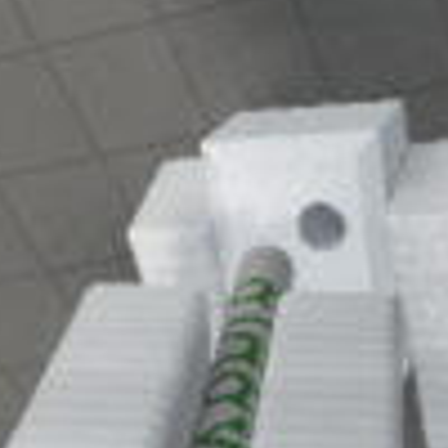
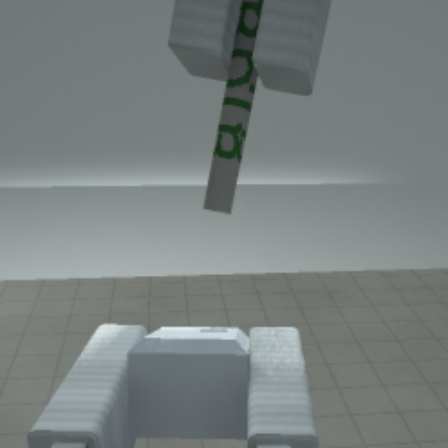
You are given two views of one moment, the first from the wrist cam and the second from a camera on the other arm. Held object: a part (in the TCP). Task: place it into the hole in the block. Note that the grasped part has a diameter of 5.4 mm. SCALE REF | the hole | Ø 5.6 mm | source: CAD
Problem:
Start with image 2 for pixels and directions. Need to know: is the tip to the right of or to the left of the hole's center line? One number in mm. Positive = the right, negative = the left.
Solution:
0.5
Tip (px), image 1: (266, 271)
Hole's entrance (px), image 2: (213, 330)
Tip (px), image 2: (216, 211)
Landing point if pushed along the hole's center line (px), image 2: (216, 329)
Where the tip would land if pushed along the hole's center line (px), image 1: (322, 204)
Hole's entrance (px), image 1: (321, 226)
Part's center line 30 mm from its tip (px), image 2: (249, 41)
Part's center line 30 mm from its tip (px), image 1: (238, 403)
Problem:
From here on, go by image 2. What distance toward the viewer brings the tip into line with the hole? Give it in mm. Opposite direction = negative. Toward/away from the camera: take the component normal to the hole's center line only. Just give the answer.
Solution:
2.5
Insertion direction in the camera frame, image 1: [0.21, -0.43, 0.88]
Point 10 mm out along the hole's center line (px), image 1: (299, 255)
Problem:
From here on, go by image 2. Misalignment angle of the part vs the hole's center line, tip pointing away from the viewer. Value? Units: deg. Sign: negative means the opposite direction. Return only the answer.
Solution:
2
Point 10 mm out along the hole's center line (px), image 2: (213, 277)
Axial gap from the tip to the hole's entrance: 22.5 mm
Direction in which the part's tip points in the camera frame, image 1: [0.02, -0.45, 0.89]
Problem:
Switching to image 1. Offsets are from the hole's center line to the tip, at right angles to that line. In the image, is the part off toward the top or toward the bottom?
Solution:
Top
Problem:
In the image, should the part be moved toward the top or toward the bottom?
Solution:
Bottom
